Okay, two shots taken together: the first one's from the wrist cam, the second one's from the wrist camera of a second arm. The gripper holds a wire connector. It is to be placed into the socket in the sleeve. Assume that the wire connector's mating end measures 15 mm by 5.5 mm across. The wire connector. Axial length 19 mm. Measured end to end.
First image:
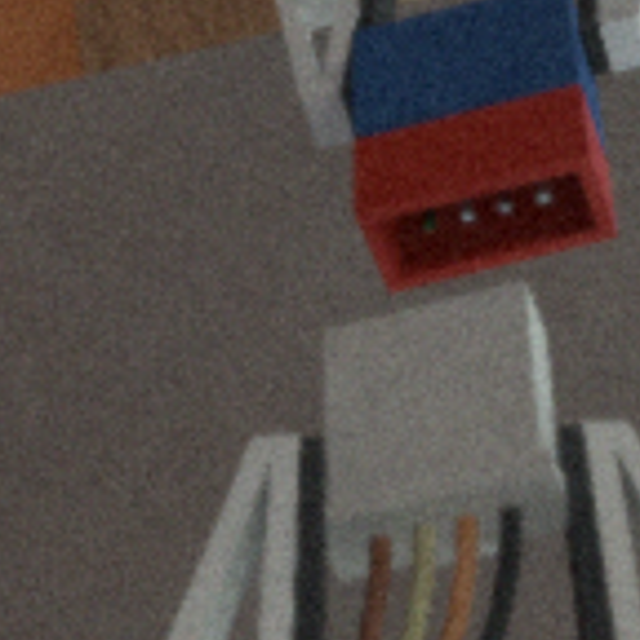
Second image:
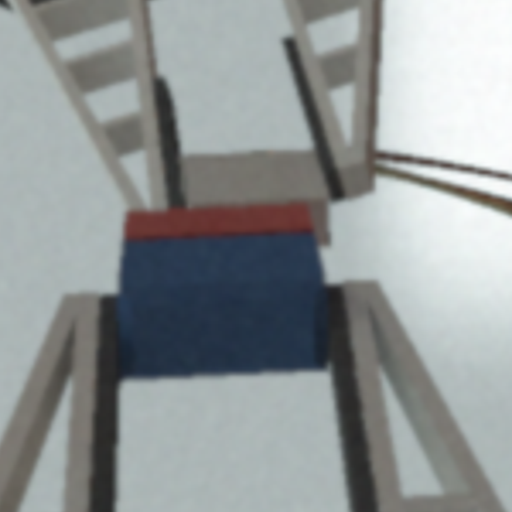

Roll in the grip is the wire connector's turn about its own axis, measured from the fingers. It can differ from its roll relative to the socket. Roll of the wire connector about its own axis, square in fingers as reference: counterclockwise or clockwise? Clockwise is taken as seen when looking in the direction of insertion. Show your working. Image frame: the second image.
Across its leading end, its midline runs from [188, 228] to [330, 222]
Square in the fingers, that would run from [191, 247] to [327, 204]
So it's rolled about 16° counterclockwise
Answer: counterclockwise

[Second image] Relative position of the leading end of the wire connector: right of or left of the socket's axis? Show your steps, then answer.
Leading end at [259, 225], socket at [218, 248]
Gap along the axis ≈ 8.9 mm
Pushed straight in, it lands at [263, 252]
Its miss has a component of 44.8 px right
Scale that way ≈ 9.97 px/mm
Offset = 44.8 / 9.97 = 4.5 mm
Answer: right

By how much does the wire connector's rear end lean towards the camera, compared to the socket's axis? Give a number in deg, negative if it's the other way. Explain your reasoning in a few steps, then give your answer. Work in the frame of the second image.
Leading end at [259, 225]
10 mm back along its center line: [255, 198]
If it were straight, that would be at [255, 198]
The difference has a component of 0.0 px towards the camera
At about 8.63 px/mm, that's 0.0 / 8.63 = 0.0 mm
Its rear end leans asin(0.0 / 10) = 0° that way
Answer: 0

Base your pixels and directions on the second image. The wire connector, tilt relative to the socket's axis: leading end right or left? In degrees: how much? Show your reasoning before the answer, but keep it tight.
Leading end at [259, 225]
10 mm back along its center line: [255, 198]
If it were straight, that would be at [255, 198]
The difference has a component of 0.0 px left
At about 9.01 px/mm, that's 0.0 / 9.01 = 0.0 mm
Its rear end leans asin(0.0 / 10) = 0° that way
Answer: 0°

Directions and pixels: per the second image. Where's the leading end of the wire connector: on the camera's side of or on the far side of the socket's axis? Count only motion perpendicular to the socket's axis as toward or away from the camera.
far side
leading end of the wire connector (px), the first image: [435, 327]
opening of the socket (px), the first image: [487, 225]
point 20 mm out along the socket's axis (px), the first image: [502, 418]
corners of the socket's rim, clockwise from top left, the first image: [374, 221], [577, 170], [598, 230], [399, 278]
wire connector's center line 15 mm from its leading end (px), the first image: [443, 482]
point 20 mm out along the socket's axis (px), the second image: [214, 192]
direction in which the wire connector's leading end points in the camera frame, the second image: [0.09, 0.21, -0.97]
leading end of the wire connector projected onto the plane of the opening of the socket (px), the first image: [431, 245]

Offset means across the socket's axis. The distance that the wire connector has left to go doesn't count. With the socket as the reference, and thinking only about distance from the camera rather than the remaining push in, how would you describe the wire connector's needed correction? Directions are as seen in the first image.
Closer to the camera

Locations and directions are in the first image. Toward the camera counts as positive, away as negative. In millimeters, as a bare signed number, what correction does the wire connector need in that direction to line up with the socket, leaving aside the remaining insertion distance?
1.7
